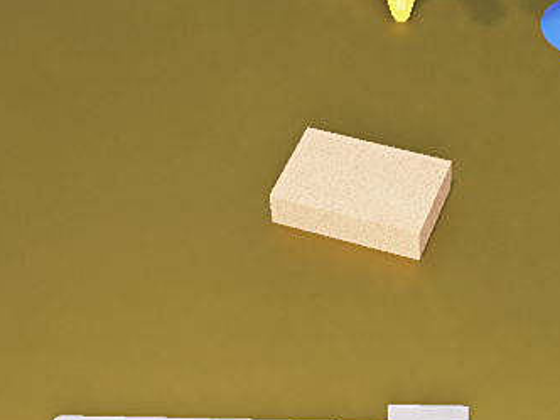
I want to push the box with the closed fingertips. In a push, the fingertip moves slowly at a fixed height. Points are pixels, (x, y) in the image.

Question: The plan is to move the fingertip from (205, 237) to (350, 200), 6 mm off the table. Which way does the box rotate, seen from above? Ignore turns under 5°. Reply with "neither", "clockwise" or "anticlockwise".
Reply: clockwise
